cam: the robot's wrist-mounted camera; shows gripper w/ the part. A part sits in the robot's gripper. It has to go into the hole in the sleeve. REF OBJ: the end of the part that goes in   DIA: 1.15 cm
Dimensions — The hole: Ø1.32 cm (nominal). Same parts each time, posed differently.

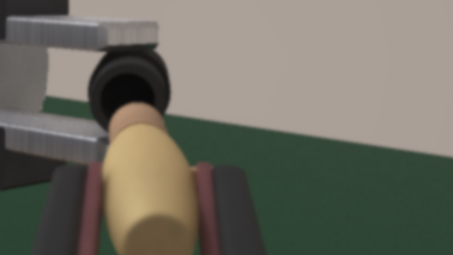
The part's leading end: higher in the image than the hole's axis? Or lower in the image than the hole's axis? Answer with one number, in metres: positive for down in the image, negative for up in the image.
+0.0026
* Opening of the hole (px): [127, 100]
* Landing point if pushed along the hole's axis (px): [139, 111]
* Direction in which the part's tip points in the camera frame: [-0.11, -0.14, 0.98]
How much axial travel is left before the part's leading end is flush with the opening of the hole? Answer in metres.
Can't tell exactly from nearly end-on: about 0.0120 to 0.0370 m. A look from the side would help.

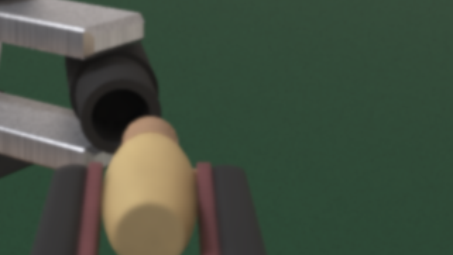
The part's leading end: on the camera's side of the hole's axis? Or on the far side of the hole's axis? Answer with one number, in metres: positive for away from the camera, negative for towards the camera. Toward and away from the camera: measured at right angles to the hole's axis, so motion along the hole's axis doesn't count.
+0.0026
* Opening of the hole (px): [121, 117]
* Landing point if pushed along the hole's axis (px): [142, 121]
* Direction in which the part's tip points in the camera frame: [-0.06, -0.08, 0.99]
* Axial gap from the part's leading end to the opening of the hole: 0.0145 m

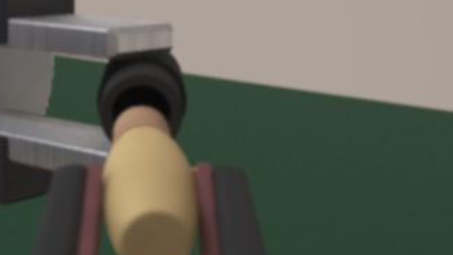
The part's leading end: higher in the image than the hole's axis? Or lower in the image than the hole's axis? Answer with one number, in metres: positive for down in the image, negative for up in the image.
+0.0020
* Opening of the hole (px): [141, 114]
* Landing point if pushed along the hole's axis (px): [141, 123]
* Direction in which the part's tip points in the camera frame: [-0.09, -0.13, 0.99]
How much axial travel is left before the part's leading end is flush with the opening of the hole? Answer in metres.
Can't tell exactly from nearly end-on: about 0.0000 to 0.0180 m. A look from the side would help.
